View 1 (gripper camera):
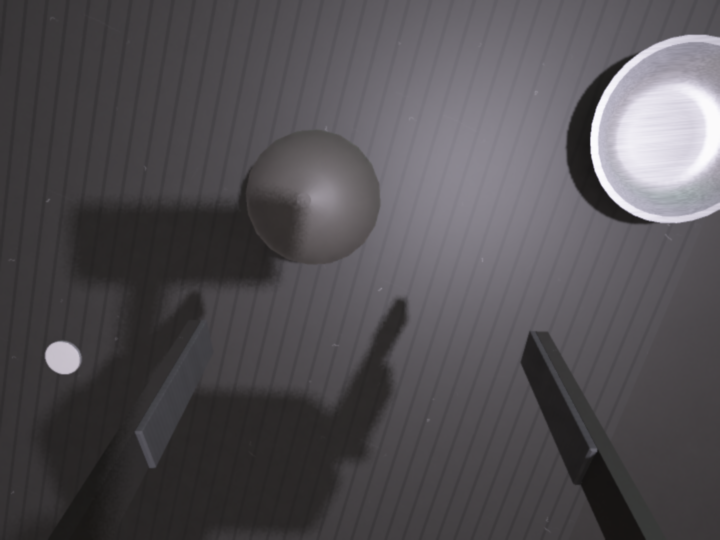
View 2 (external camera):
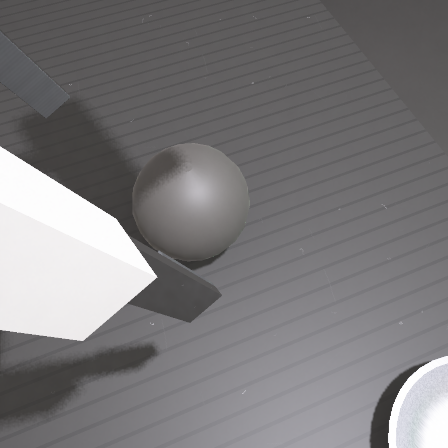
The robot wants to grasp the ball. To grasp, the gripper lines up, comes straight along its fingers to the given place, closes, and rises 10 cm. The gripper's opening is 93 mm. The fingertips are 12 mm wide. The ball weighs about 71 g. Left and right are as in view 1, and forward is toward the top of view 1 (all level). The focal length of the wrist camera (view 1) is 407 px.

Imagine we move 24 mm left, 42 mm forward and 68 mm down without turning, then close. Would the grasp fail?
No

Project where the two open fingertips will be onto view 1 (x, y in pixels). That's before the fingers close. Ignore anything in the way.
(208, 193) and (418, 198)

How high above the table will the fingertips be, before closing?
39 mm

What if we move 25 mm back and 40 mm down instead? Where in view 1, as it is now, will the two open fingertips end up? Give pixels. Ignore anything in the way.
(253, 361) and (482, 368)

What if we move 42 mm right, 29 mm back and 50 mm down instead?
(357, 361) and (576, 369)
